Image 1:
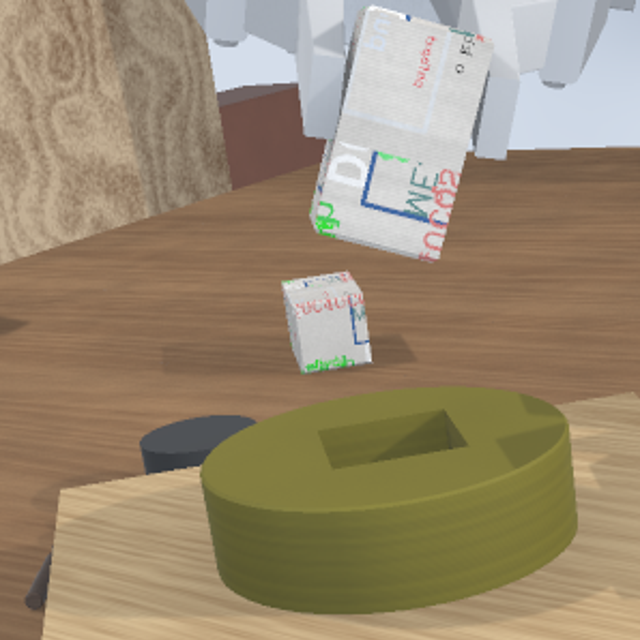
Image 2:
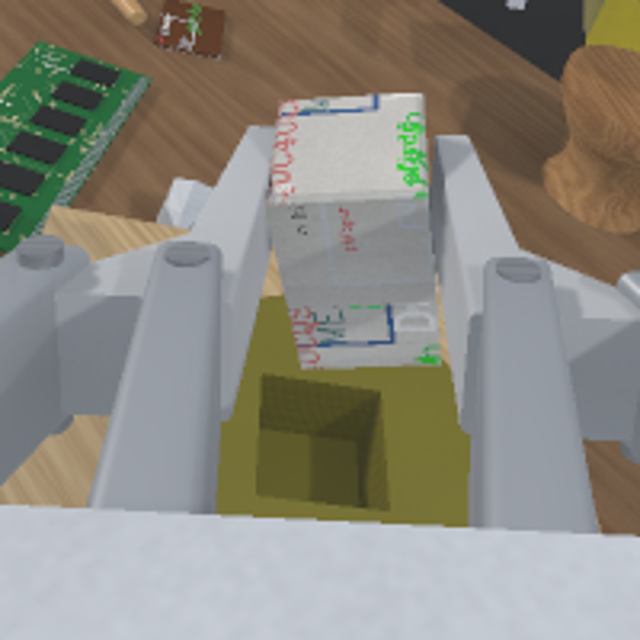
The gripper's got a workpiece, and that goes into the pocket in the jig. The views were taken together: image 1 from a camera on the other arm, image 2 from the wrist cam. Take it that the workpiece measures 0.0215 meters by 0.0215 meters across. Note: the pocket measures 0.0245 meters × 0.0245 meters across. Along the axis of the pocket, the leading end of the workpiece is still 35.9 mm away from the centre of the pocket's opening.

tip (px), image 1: (370, 241)
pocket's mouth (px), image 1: (390, 438)
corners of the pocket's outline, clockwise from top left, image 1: (317, 430), (444, 409), (469, 446), (332, 469)
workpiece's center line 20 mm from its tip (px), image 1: (399, 125)
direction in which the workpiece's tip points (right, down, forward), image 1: [-0.25, 0.92, 0.28]
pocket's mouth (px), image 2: (322, 439)
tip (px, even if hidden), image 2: (372, 312)
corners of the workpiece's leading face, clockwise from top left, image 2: (316, 268), (430, 262), (435, 363), (308, 367)
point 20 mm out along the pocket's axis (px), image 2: (352, 372)
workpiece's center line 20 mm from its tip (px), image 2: (360, 227)
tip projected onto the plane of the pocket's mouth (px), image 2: (316, 439)
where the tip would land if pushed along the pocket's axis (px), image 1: (397, 436)
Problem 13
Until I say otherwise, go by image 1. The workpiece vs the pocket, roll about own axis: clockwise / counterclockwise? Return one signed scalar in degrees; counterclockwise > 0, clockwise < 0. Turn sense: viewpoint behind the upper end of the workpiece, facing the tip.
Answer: -4
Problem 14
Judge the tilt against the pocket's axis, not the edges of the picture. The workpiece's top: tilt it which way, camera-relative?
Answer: Toward the camera.
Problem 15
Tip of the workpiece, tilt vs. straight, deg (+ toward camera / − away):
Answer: 5°
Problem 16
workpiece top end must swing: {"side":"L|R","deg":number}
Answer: {"side":"L","deg":22}
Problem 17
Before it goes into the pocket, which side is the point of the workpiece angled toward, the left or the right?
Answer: It's angled toward the left.
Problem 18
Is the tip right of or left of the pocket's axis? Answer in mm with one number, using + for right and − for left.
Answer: 1.3
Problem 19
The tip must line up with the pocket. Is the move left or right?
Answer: left
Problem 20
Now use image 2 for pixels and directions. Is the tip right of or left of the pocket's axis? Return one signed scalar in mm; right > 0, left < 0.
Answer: -1.1
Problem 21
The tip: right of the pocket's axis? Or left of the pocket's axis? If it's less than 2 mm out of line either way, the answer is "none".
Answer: none
